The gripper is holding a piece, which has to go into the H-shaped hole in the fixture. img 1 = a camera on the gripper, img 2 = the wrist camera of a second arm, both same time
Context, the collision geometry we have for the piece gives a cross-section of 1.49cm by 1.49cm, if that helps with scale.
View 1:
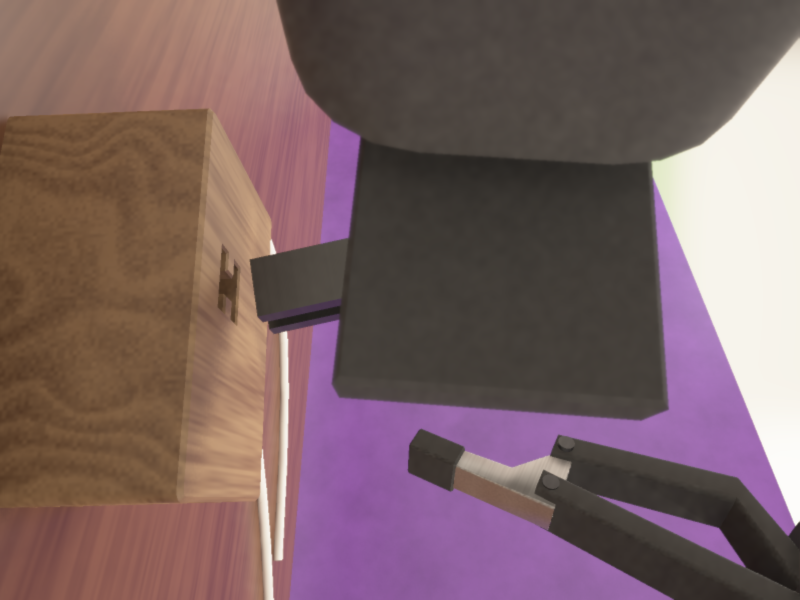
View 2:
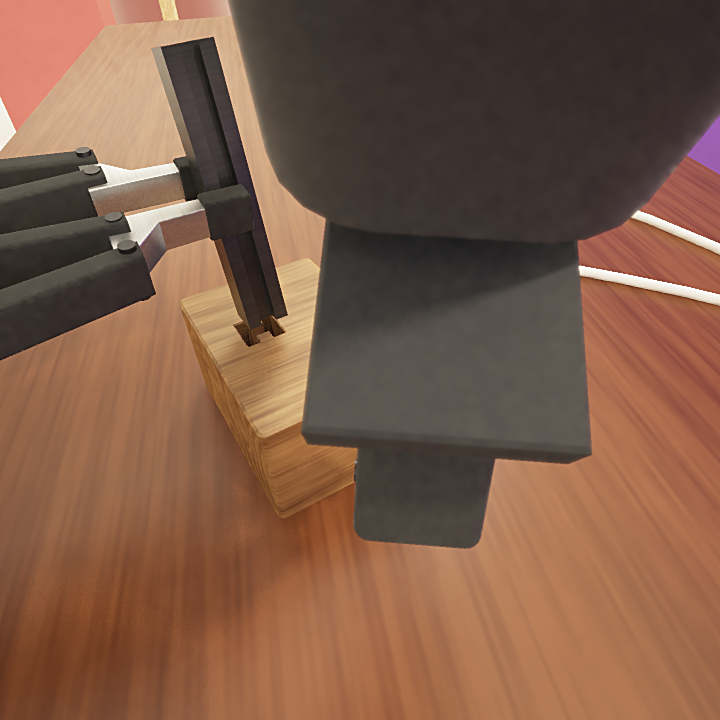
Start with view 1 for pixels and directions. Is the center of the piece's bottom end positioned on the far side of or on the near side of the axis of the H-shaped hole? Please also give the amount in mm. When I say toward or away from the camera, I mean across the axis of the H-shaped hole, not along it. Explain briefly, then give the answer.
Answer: View 1: leading end at (261, 297), H-shaped hole at (229, 285)
View 2: leading end at (262, 315), H-shaped hole at (259, 328)
Let g be the gap along the axis, d the offset away from view 1's camera, and s the offset downward in view 1
s ≈ 3.2 mm
In view 1 it looks 7.5 mm out along the axis: 0.96 g + 0.28 d = 7.5
In view 2 it looks 2.2 mm across the axis (right is positive): 0.82 d + 0.57 s = 2.2
Solving: g = 7.7 mm, d = 0.5 mm
So: Far side, 0.5 mm
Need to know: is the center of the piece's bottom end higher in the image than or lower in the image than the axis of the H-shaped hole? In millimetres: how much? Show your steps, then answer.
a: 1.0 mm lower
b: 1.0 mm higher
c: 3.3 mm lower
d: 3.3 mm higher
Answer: Leading end at (261, 297), H-shaped hole at (229, 285)
Gap along the axis ≈ 7.8 mm
Pushed straight in, it lands at (230, 299)
Its miss has a component of 13.1 px toward the bottom of the picture
Scale that way ≈ 4.03 px/mm
Offset = 13.1 / 4.03 = 3.3 mm
So: c
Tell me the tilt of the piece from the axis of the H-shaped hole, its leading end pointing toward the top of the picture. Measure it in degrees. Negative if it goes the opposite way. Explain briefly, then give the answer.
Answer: Leading end at (261, 297)
10 mm back along its center line: (301, 289)
If it were straight, that would be at (302, 296)
The difference has a component of 7.3 px toward the top of the picture
At about 4.03 px/mm, that's 7.3 / 4.03 = 1.8 mm
Its tail end leans asin(1.8 / 10) = 10° that way, so its leading end points toward the bottom of the picture
So: -10
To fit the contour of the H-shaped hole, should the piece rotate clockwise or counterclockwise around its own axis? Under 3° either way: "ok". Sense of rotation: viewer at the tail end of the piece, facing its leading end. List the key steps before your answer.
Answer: Across its leading end, its midline runs from (258, 270) to (265, 325)
Matched to the H-shaped hole, that would run from (257, 270) to (266, 326)
So it's rolled about 1° clockwise
So: ok
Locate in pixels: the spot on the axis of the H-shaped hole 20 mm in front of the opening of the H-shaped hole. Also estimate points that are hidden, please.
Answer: (310, 283)
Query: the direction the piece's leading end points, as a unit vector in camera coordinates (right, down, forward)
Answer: [-0.98, 0.21, -0.01]
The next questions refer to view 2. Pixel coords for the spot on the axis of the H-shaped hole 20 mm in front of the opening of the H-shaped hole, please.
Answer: (250, 285)
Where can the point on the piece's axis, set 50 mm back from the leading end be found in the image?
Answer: (222, 181)
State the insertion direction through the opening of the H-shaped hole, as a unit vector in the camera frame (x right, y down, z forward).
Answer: [0.04, 0.74, 0.67]
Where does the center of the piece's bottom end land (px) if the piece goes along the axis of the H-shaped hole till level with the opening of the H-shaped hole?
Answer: (265, 331)
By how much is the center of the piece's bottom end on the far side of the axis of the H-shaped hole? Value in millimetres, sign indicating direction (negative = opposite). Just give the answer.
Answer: -2.4
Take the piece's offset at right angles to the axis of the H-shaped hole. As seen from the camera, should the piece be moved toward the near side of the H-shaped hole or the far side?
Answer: far
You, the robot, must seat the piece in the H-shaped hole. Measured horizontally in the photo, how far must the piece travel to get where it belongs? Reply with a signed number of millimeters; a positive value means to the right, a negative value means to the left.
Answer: -2.2 mm
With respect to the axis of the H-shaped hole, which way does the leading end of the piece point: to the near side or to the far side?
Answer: Near side
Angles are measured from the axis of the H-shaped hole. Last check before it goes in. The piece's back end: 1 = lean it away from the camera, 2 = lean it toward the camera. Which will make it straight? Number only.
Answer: 2
